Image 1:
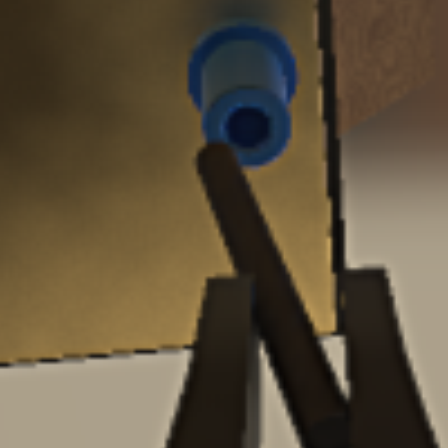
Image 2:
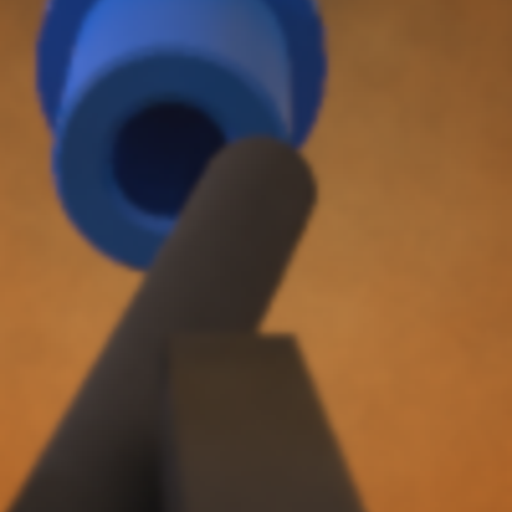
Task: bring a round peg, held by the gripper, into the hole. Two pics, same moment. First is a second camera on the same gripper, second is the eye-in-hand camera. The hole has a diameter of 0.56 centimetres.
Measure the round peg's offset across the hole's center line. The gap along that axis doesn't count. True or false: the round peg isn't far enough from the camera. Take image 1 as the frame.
False

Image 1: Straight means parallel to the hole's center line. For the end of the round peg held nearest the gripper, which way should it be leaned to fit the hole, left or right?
left

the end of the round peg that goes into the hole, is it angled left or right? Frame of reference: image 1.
left

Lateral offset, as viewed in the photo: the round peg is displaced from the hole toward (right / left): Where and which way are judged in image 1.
Left

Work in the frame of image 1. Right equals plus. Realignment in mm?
4.2 mm

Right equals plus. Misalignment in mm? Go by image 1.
-4.2 mm
